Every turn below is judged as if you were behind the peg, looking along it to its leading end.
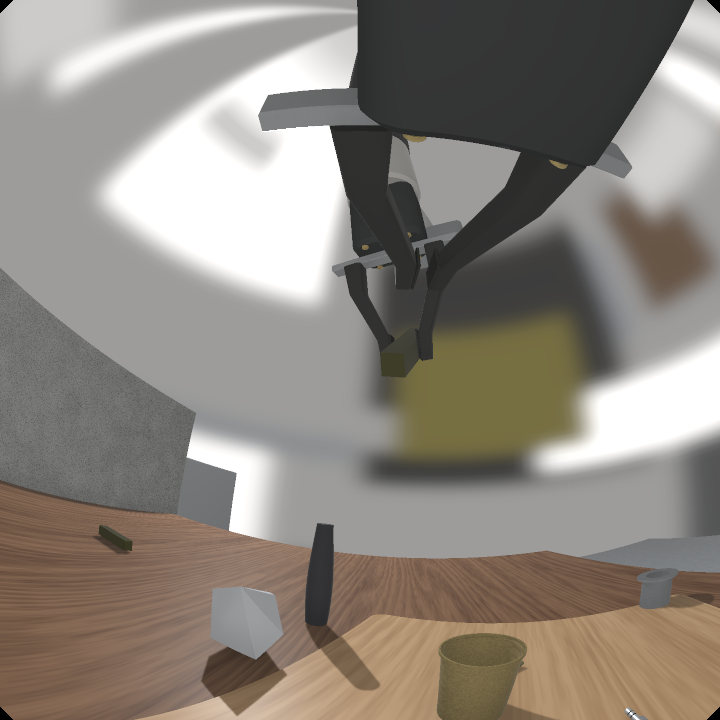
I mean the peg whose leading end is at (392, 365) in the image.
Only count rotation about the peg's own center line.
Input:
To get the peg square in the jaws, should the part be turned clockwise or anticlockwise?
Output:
Clockwise
